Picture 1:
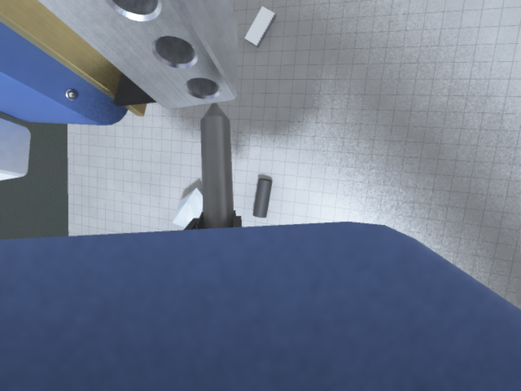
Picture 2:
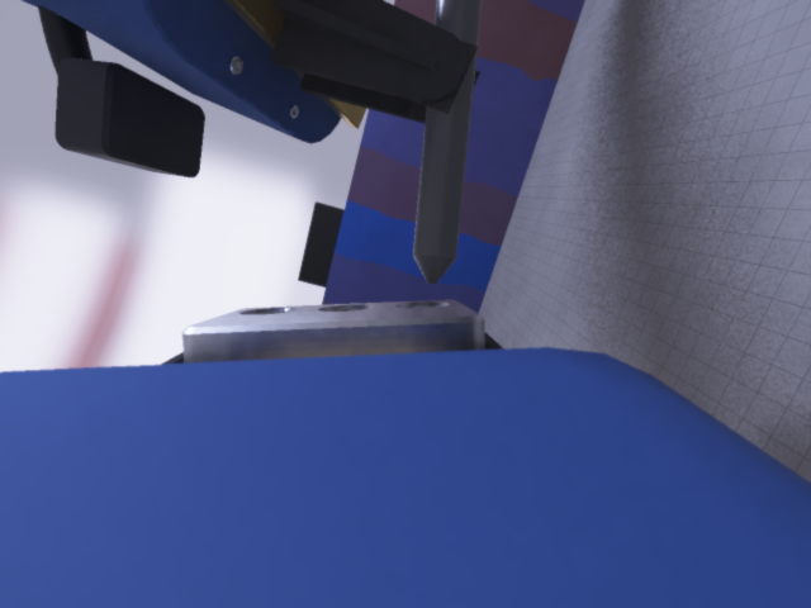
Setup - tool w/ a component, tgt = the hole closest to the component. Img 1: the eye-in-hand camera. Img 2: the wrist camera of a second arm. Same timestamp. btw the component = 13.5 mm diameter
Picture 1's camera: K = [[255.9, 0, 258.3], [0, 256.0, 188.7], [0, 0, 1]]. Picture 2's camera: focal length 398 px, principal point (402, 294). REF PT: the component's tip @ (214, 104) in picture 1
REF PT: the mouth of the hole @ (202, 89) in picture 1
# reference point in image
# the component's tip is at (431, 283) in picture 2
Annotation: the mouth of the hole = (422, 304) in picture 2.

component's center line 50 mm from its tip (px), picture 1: (218, 213)
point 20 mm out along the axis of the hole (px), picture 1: (200, 129)
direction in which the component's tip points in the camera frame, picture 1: [-0.05, -0.99, 0.09]
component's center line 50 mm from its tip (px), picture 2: (447, 119)
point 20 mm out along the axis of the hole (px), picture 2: (420, 238)
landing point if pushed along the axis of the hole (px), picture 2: (432, 302)
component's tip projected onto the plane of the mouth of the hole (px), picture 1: (215, 92)
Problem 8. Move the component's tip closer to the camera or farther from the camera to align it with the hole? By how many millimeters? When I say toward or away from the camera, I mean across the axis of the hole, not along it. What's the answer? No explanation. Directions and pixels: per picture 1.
closer, 1 mm
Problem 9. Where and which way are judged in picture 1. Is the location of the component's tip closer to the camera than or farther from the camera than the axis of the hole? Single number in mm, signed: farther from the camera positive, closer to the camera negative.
1
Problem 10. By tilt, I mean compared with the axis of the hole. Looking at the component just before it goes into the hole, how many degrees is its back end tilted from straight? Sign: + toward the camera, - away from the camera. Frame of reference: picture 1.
-6°
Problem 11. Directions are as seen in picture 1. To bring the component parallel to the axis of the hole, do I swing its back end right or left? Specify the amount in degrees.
left, 4°
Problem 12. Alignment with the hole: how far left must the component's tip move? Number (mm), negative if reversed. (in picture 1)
6
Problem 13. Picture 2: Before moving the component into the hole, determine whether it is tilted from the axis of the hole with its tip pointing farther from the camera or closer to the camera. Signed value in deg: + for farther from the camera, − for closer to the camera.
-2
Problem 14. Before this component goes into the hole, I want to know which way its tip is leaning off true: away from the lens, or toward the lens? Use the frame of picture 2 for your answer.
Toward the lens
